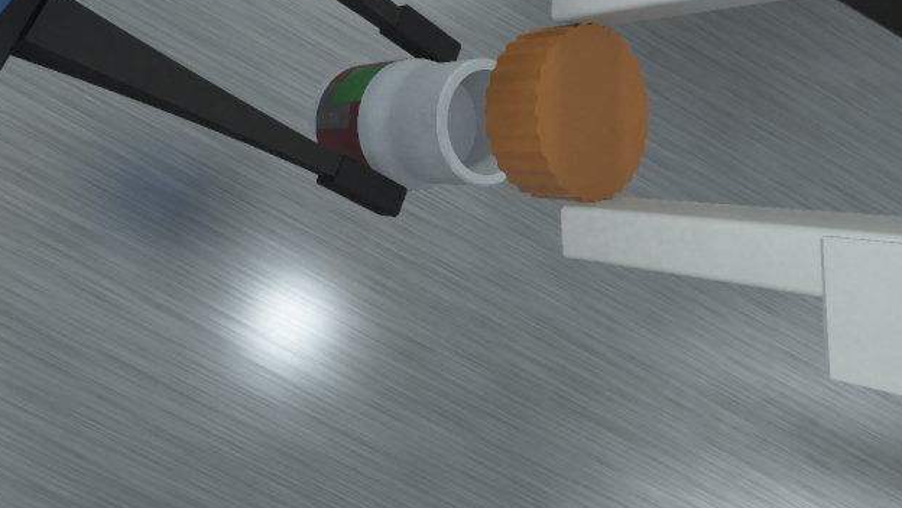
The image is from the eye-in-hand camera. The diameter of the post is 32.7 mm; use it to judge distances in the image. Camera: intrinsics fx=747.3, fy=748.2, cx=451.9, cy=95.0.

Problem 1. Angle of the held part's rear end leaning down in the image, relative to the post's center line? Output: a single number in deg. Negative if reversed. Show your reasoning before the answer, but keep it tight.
Leading end at (545, 113)
10 mm back along its center line: (581, 112)
If it were straight, that would be at (580, 112)
The difference has a component of 0.1 px down in the image
At about 4.75 px/mm, that's 0.1 / 4.75 = 0.0 mm
Its rear end leans asin(0.0 / 10) = 0° that way
Answer: 0
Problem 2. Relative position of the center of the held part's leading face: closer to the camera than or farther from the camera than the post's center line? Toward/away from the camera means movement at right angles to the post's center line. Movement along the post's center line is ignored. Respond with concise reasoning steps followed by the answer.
Leading end at (545, 113), post at (487, 122)
Gap along the axis ≈ 26.5 mm
Pushed straight on, it lands at (466, 116)
Its miss has a component of 21.3 px closer to the camera
Scale that way ≈ 2.94 px/mm
Offset = 21.3 / 2.94 = 7.2 mm
Answer: Closer
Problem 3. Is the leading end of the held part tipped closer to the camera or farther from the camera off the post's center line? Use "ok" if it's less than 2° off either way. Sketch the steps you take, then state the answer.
Leading end at (545, 113)
10 mm back along its center line: (581, 112)
If it were straight, that would be at (580, 112)
The difference has a component of 0.3 px farther from the camera
At about 3.07 px/mm, that's 0.3 / 3.07 = 0.1 mm
Its rear end leans asin(0.1 / 10) = 1° that way, so its leading end points closer to the camera
Answer: ok
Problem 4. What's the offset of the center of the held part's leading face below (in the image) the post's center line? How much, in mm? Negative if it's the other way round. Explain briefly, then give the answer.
Leading end at (545, 113), post at (487, 122)
Gap along the axis ≈ 26.5 mm
Pushed straight on, it lands at (466, 116)
Its miss has a component of 6.4 px up in the image
Scale that way ≈ 3.99 px/mm
Offset = 6.4 / 3.99 = 1.6 mm
Answer: -1.6
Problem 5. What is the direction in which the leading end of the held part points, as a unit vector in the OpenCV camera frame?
[-0.66, 0.04, 0.75]
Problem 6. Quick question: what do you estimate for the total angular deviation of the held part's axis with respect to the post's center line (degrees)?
1°
